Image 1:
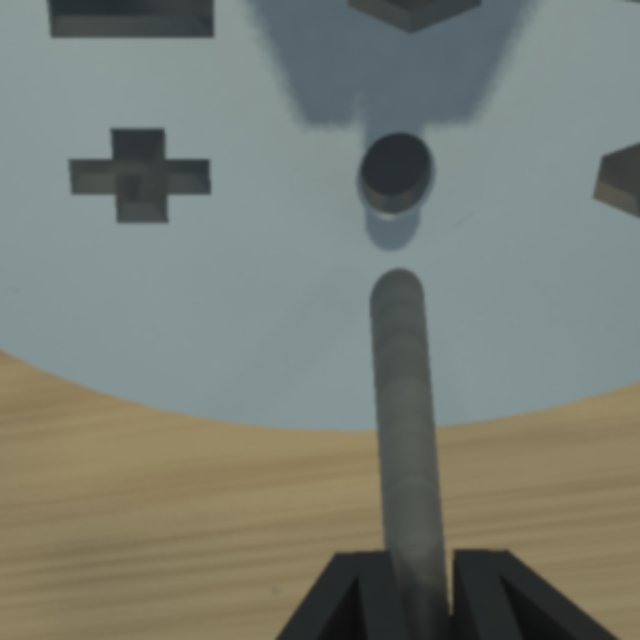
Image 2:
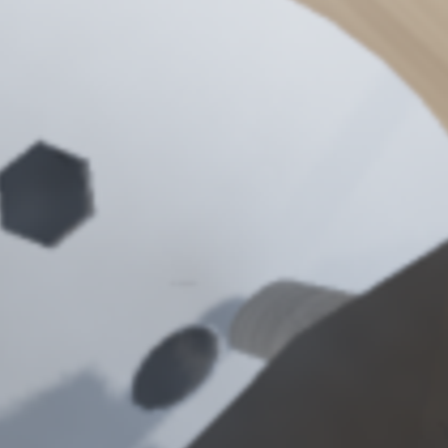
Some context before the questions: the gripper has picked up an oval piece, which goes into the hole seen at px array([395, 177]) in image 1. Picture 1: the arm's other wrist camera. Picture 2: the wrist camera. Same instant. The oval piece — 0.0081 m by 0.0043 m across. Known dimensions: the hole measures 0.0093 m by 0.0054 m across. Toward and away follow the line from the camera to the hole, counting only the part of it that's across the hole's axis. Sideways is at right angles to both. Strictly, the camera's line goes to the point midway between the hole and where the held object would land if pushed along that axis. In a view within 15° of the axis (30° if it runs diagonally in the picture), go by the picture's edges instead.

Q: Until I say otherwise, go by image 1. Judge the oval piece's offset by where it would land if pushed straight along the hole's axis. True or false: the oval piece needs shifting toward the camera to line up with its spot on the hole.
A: True

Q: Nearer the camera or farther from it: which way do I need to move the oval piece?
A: Nearer the camera.
